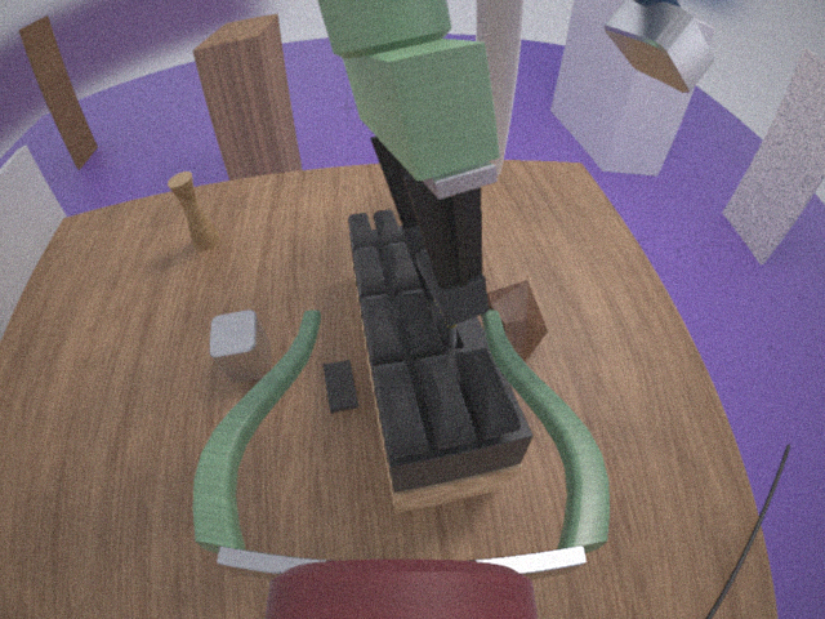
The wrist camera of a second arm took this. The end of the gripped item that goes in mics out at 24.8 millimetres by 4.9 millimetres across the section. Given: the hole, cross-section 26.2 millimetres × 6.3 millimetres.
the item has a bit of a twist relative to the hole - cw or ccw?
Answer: ccw
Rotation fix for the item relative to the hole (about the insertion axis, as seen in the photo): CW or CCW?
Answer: CW
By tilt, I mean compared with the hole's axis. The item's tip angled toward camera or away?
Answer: away
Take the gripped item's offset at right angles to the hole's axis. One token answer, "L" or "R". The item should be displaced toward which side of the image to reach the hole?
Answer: R
